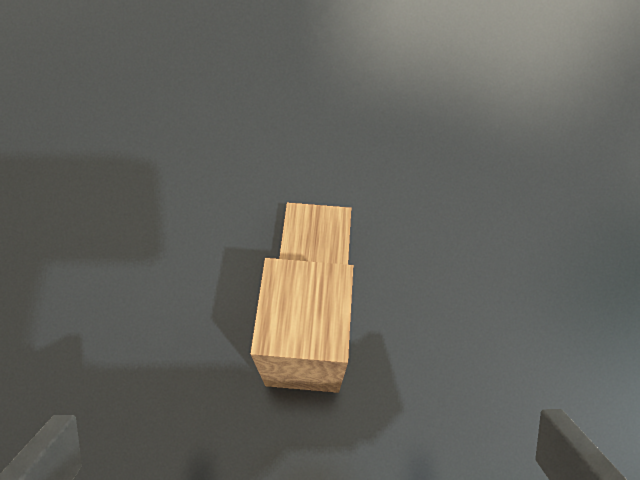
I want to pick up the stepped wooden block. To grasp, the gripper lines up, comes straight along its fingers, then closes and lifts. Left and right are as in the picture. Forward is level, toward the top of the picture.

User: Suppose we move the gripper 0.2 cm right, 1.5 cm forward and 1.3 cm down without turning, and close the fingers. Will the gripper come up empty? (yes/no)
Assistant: yes

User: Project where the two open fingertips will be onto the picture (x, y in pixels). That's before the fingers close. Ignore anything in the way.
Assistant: (120, 383) and (510, 379)

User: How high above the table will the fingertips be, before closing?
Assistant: 5.6 cm

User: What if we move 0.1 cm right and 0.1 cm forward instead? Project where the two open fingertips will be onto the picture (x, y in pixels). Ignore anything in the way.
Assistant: (87, 436) and (541, 430)
